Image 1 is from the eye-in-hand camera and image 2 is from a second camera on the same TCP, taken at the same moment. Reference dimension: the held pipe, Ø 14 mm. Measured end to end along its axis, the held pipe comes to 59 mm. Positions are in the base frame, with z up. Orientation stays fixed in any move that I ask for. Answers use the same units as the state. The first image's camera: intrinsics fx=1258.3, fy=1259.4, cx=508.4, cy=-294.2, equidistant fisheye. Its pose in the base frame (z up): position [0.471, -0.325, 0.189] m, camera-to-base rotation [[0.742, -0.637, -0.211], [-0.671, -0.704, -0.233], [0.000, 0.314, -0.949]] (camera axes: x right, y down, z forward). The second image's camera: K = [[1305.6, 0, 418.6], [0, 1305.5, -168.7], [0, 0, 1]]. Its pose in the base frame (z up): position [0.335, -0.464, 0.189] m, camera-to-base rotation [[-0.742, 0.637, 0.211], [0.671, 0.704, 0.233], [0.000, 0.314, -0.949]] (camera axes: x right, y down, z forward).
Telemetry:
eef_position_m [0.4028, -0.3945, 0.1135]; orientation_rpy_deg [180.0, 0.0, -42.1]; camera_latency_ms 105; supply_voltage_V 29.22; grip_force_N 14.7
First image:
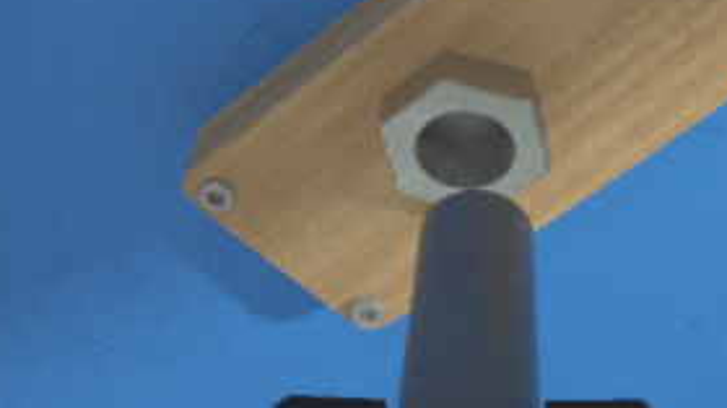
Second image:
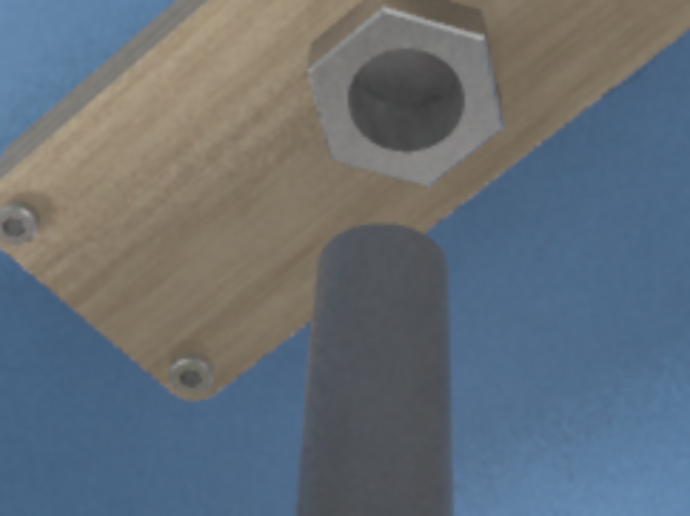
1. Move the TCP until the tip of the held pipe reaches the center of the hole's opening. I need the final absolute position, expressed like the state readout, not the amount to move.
[0.3972, -0.3973, 0.0886]

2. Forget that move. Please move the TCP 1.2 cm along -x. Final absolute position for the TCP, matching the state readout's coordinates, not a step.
[0.3908, -0.3945, 0.1135]

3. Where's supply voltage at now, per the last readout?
29.22 V
